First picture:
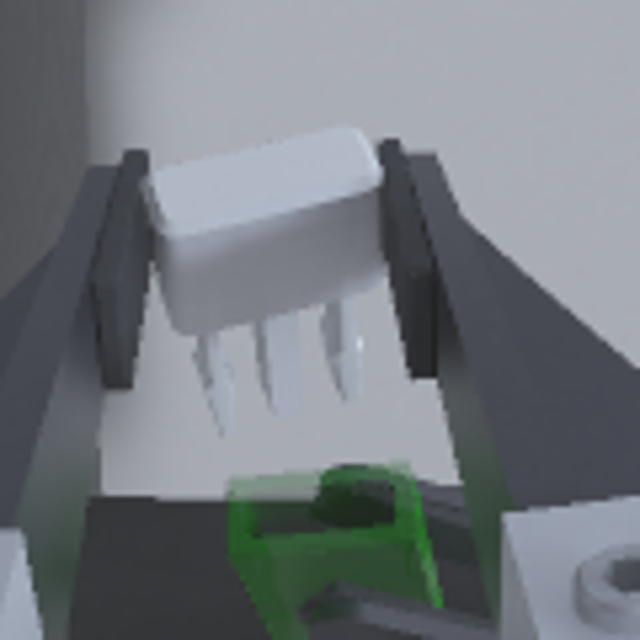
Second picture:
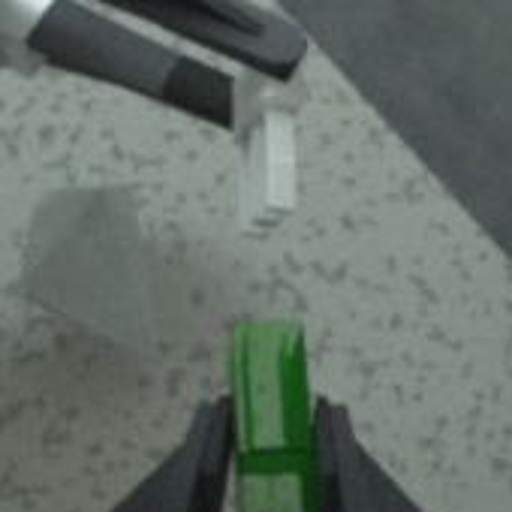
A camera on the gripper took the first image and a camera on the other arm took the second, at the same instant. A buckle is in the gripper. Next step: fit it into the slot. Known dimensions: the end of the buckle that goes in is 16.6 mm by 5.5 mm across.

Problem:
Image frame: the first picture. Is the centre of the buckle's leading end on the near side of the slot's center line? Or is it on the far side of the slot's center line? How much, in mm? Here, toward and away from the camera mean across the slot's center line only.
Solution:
Far side, 2.3 mm

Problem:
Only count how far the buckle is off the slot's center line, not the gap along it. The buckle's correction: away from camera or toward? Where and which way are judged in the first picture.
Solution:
Toward the camera.

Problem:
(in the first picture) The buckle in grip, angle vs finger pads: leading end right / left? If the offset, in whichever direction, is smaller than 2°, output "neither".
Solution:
neither
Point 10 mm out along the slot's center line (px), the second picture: (258, 289)
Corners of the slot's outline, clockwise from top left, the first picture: (244, 491), (392, 477), (397, 524), (245, 538)
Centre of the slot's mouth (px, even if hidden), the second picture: (262, 342)

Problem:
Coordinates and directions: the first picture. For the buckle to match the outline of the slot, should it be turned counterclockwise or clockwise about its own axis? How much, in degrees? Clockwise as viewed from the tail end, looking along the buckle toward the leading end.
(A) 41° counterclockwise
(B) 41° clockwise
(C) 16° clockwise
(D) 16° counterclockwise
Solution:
C
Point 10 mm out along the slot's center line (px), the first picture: (306, 472)
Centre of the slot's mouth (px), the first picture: (319, 508)

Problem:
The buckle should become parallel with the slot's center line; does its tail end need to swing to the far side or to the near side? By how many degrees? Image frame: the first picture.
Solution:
Near side, 1°
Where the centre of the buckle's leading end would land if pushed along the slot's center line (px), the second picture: (275, 343)
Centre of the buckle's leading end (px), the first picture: (282, 398)

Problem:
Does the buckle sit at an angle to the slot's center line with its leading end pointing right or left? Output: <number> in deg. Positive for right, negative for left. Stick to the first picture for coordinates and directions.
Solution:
-7

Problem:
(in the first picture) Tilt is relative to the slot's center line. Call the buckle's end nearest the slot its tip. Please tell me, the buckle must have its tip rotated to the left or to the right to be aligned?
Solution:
To the right.
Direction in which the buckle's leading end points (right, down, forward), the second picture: [0.04, 0.86, -0.50]
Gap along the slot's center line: 23.4 mm
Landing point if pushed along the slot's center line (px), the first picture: (315, 492)
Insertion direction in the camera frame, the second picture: [0.10, 0.80, -0.59]
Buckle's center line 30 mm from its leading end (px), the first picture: (265, 221)
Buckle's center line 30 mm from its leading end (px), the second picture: (266, 86)
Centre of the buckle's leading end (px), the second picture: (267, 223)

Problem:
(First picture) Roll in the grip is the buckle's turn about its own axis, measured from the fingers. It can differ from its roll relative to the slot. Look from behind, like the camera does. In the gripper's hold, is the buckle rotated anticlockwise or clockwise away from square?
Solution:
It's rotated anticlockwise by 15 degrees.
